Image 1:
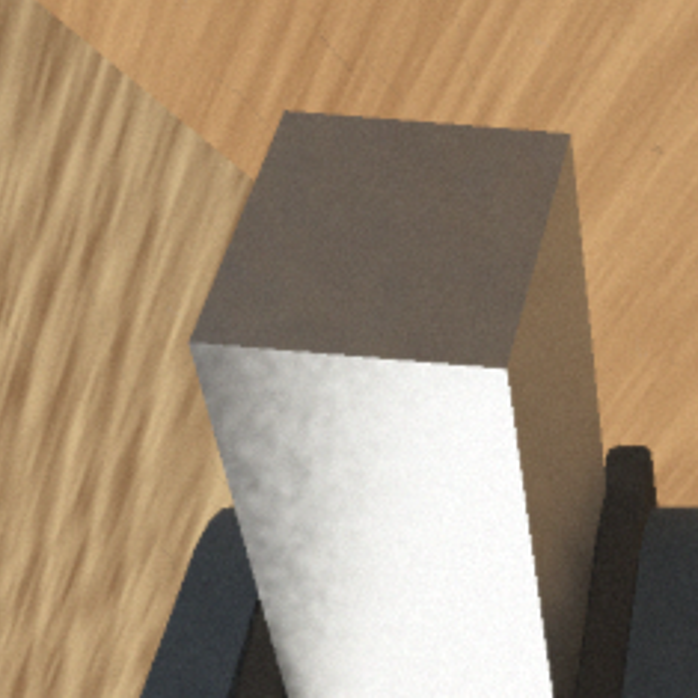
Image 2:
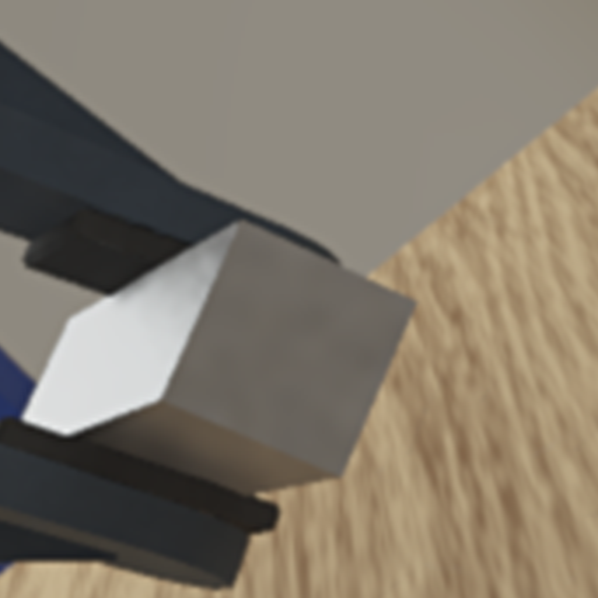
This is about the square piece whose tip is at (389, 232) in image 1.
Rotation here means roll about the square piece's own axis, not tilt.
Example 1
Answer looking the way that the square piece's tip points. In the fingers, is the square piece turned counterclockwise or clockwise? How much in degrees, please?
counterclockwise, 5 deg
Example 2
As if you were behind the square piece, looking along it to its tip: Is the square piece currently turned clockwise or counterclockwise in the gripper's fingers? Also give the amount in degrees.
counterclockwise, 5 deg
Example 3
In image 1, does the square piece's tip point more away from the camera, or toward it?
toward
